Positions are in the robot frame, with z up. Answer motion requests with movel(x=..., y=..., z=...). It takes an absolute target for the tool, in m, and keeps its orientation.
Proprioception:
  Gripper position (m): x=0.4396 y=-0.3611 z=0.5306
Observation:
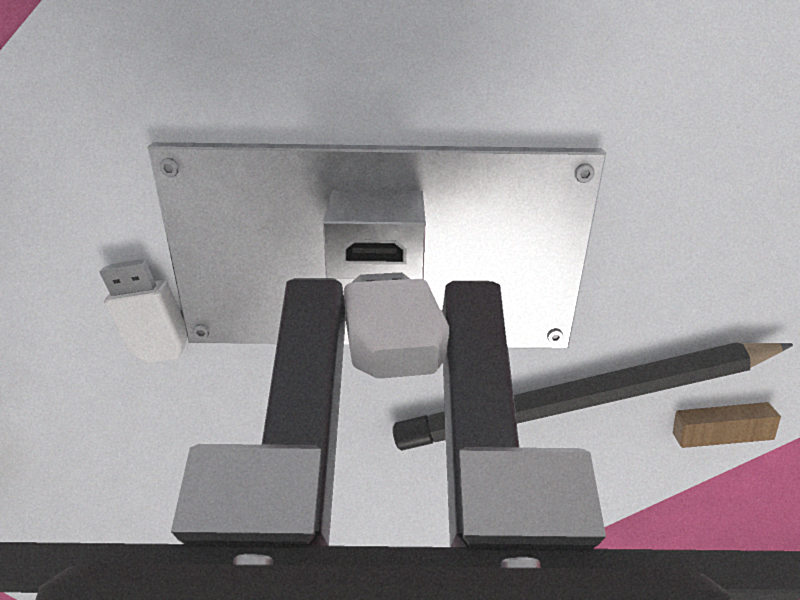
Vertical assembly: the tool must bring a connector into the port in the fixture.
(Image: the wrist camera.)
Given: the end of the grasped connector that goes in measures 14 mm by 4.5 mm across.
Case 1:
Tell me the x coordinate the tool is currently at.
0.4396 m
